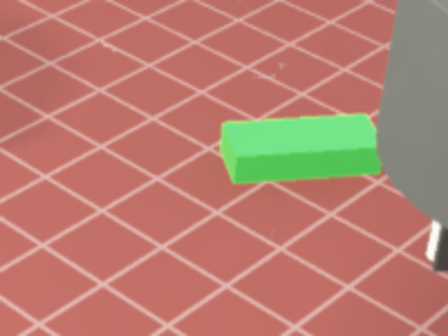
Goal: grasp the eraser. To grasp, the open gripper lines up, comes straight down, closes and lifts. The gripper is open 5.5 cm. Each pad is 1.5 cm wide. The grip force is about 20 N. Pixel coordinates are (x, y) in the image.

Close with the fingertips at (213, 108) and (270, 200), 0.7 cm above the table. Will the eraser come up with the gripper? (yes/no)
yes
